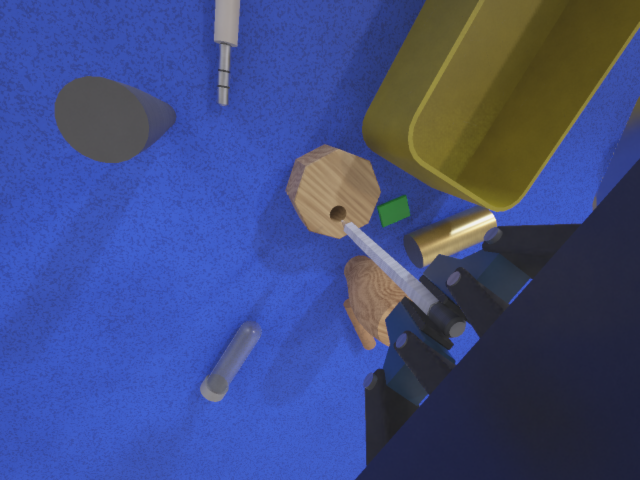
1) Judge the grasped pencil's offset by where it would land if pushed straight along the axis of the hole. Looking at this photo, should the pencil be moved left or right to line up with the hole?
It should be moved right.
